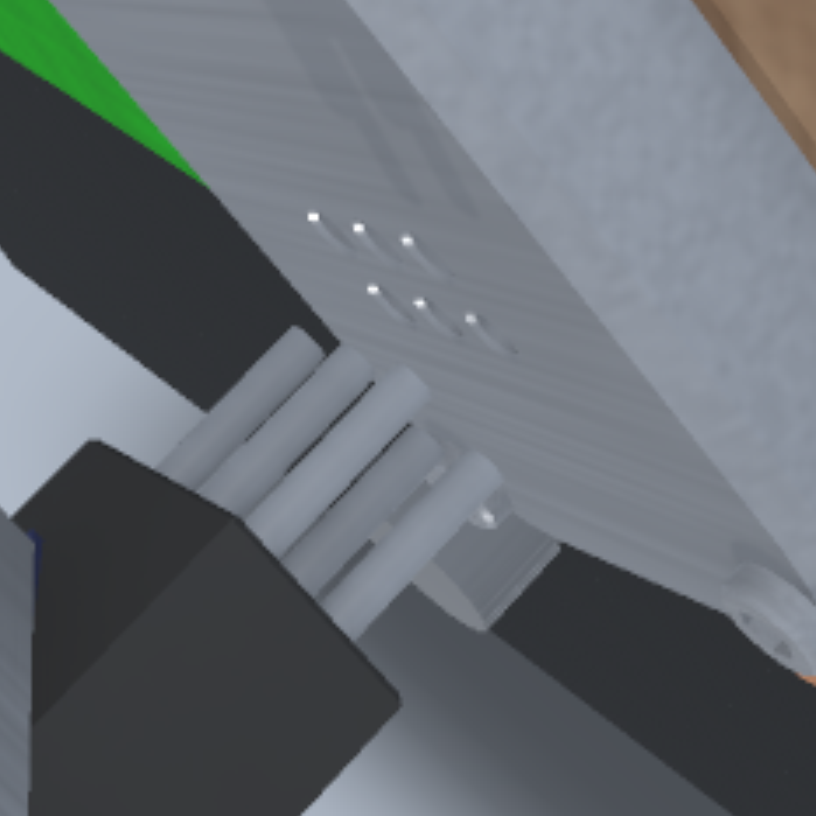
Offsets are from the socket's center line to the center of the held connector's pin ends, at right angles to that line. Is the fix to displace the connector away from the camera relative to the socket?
Yes

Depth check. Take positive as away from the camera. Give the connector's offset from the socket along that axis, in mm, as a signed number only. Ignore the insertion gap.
-10

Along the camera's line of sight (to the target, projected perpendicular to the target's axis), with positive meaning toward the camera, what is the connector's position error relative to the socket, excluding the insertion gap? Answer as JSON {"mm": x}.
{"mm": 10}

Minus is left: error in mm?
3 mm

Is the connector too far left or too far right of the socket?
right

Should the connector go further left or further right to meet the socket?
left
